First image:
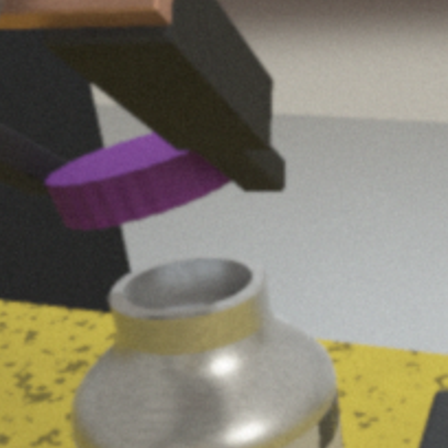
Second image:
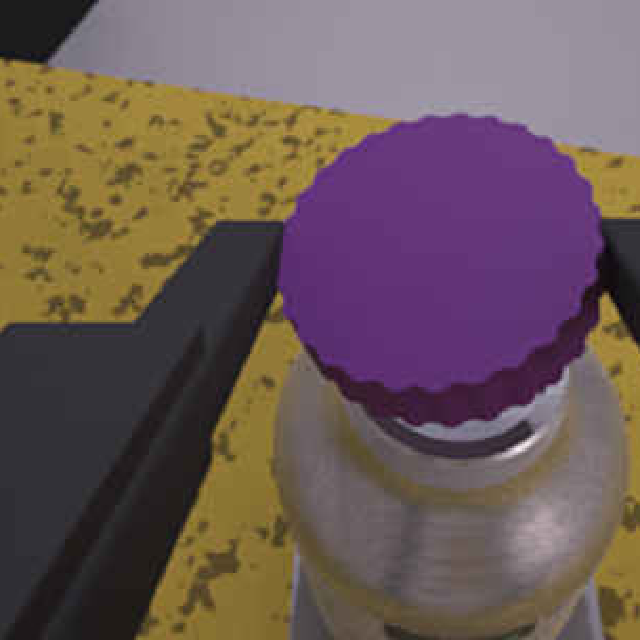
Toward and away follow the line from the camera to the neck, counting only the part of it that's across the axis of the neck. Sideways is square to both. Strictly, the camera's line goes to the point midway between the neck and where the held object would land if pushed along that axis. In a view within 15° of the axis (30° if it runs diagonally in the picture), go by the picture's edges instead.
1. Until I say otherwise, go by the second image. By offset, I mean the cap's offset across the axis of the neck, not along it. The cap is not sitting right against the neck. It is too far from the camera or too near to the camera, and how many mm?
Too near to the camera, by 4 mm.
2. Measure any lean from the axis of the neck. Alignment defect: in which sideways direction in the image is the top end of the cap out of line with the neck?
Left
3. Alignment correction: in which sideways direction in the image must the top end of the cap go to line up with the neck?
Right
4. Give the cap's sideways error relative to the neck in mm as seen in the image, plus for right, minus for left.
-3 mm
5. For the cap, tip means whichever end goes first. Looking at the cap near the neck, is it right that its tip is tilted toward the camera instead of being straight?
No
